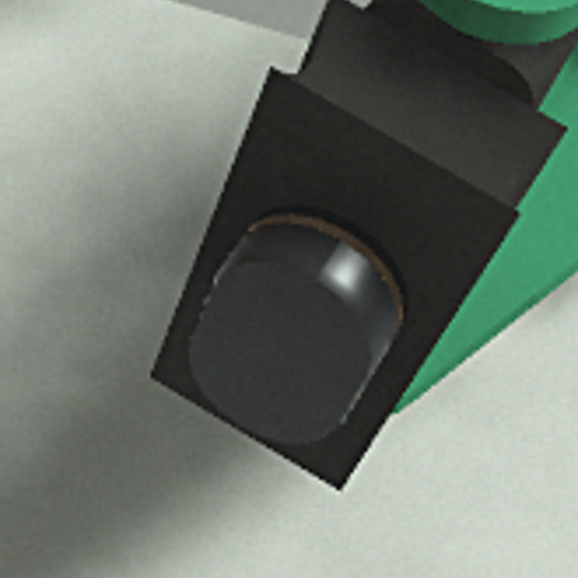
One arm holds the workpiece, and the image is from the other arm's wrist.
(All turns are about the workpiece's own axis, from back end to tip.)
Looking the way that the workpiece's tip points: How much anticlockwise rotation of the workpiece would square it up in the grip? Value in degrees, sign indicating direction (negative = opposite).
-6
